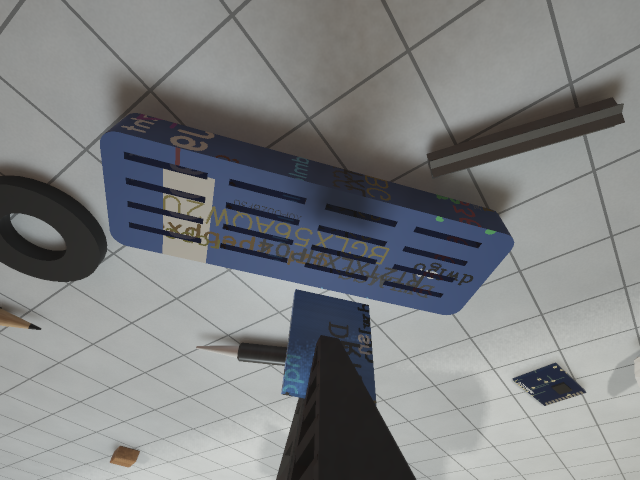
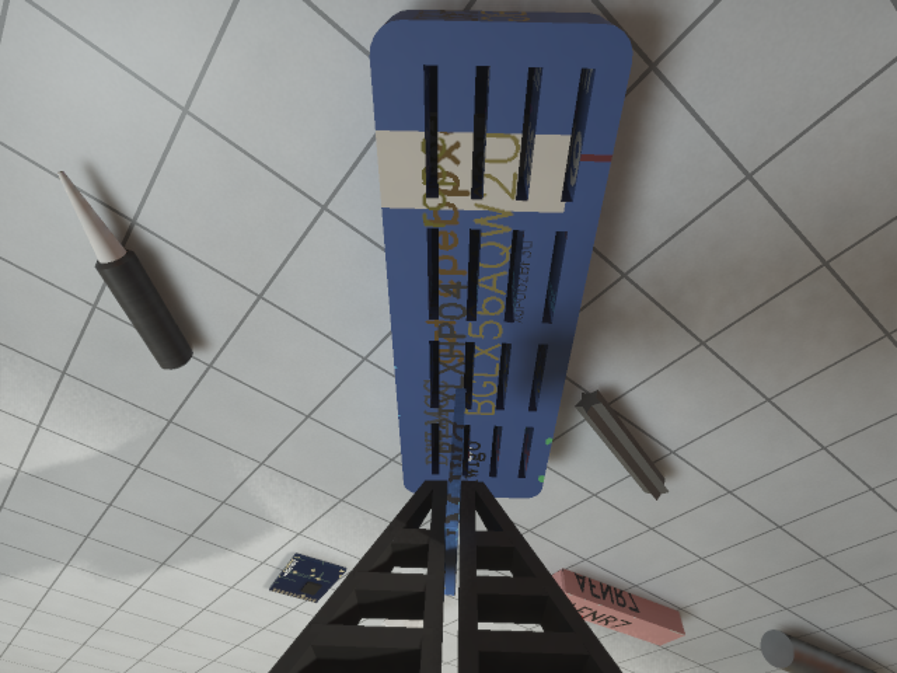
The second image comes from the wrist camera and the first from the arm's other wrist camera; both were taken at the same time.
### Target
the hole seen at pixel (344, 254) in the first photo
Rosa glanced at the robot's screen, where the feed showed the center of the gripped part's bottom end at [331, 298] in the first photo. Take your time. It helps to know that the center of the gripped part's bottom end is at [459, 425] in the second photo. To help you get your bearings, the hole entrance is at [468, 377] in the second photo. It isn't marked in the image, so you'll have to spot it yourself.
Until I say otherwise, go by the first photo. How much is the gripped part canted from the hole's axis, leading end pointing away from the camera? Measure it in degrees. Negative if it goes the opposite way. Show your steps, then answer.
If it were straight, the gripped part would be seen about 49° from end-on
It's seen about 51° from end-on
Its tail end leans 51 - 49 = 2° farther from the camera, so its leading end points closer to the camera
Final answer: -2
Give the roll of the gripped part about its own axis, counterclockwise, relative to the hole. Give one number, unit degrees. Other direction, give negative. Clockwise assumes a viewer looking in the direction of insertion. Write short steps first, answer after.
Across its leading end, its midline runs from [294, 290] to [367, 306]
Matched to the hole, that would run from [294, 290] to [367, 306]
So it's rolled about 0°
Final answer: 0
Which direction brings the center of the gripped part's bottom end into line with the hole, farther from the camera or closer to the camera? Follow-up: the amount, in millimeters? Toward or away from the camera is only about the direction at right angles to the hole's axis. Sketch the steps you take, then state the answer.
The first photo: leading end at [331, 298], hole at [344, 254]
The second photo: leading end at [459, 425], hole at [468, 377]
Let g be the gap along the axis, d the offset away from the first photo's camera, and s the offset to the right in the first photo
s ≈ -4.2 mm
In the first photo it looks 13.7 mm out along the axis: 0.68 g + 0.74 d + 0.02 s = 13.7
In the second photo it looks -1.9 mm across the axis (right is positive): -0.96 d + 0.29 s = -1.9
Solving: g = 19.5 mm, d = 0.7 mm
Final answer: 0.7 mm closer
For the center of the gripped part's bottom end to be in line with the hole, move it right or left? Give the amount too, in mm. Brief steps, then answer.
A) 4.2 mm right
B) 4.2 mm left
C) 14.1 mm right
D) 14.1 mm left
Leading end at [331, 298], hole at [344, 254]
Gap along the axis ≈ 19.6 mm
Pushed straight in, it lands at [332, 256]
Its miss has a component of 11.8 px left
Scale that way ≈ 2.8 px/mm
Offset = 11.8 / 2.8 = 4.2 mm
Final answer: A
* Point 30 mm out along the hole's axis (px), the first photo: [346, 324]
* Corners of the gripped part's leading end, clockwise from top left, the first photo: [295, 288], [368, 304], [366, 308], [294, 292]
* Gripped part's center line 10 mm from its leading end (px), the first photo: [331, 325]
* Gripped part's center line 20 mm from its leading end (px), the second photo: [454, 504]
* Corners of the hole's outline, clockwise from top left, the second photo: [465, 341], [475, 342], [471, 409], [462, 408]
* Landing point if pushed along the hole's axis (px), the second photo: [461, 366]
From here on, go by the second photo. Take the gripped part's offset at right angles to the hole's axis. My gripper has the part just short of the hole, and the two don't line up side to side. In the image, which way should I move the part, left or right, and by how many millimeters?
Right, 1.9 mm
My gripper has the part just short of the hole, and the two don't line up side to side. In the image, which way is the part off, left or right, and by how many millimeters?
Left, 1.9 mm
